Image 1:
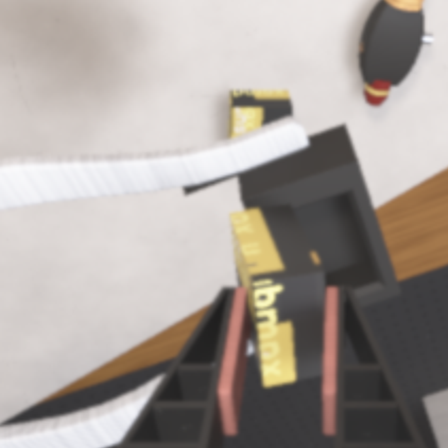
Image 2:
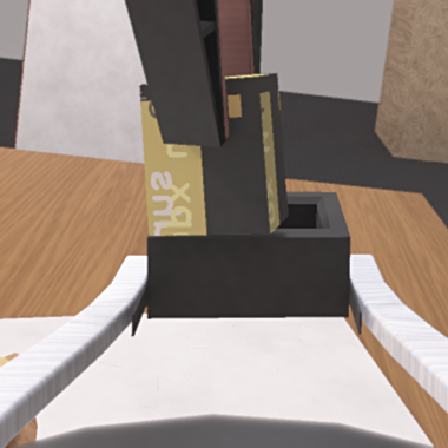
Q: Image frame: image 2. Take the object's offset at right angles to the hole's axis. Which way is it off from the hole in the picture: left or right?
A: Left
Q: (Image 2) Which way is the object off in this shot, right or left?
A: It's off to the left.
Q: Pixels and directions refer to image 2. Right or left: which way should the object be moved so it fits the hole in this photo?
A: right
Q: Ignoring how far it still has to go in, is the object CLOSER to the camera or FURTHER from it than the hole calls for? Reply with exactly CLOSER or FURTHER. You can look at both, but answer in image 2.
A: CLOSER
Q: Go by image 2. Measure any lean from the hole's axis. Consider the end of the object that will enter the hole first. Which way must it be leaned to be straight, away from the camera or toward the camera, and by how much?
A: Away from the camera, 8°
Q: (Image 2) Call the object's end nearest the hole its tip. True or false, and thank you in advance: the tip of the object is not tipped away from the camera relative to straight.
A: True
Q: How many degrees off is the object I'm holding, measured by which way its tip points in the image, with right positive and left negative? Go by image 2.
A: 5°
